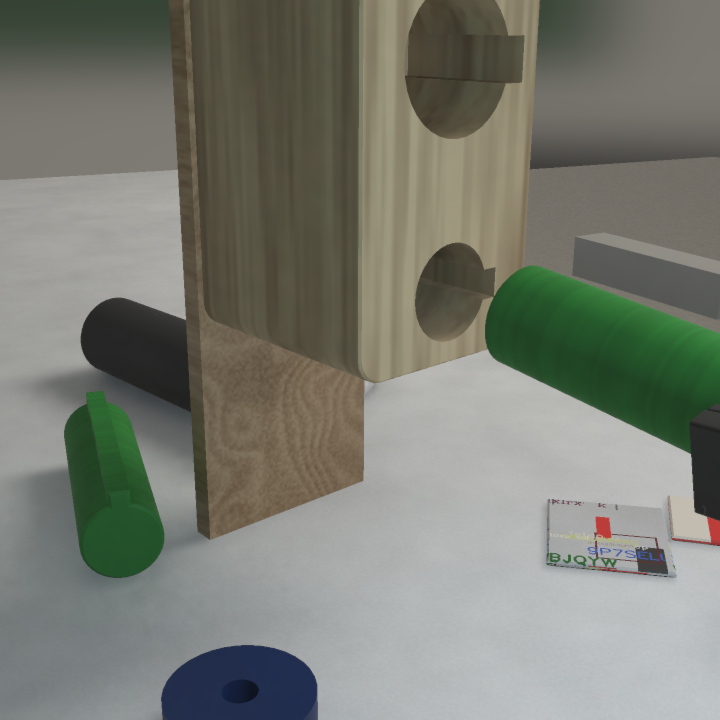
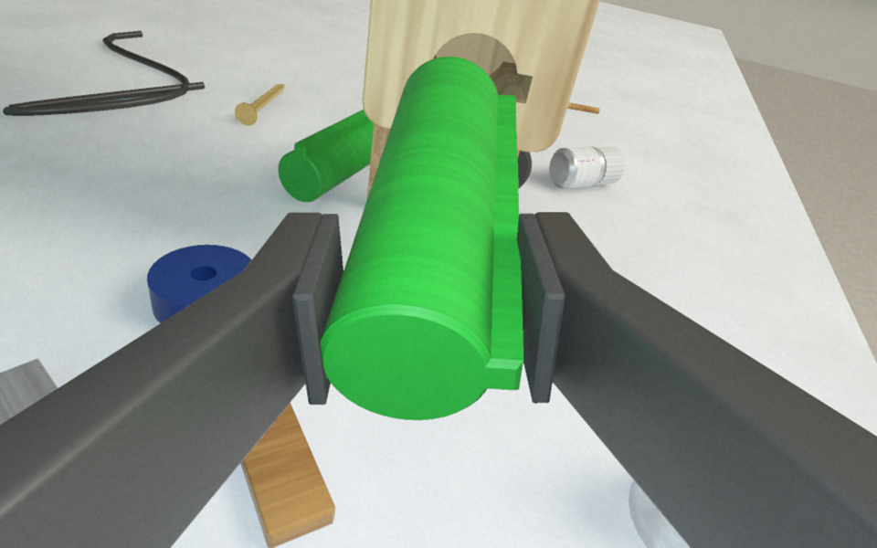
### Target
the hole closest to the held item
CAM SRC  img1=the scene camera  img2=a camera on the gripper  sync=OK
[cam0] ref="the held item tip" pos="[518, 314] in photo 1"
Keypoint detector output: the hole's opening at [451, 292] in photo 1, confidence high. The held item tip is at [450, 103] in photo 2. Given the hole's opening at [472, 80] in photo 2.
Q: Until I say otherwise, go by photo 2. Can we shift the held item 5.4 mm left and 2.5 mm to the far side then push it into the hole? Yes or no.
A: No. That move goes the wrong way. Swing the held item's rear end 3° right and 5° to the near side, pivoting on its tip. Roll it 9° clockwise, as seen from its rear end. Shift the held item 5.4 mm right and 2.5 mm to the far side. Then guide it straight in.
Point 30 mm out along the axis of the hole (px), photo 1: [553, 320]
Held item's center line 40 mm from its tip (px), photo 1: [679, 382]
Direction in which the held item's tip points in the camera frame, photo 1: [-0.63, -0.35, 0.69]
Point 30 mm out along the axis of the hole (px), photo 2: [474, 122]
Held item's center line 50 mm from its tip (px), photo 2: [427, 238]
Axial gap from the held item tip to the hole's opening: 25.1 mm
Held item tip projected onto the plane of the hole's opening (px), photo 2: [452, 70]
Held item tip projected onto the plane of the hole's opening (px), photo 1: [433, 290]
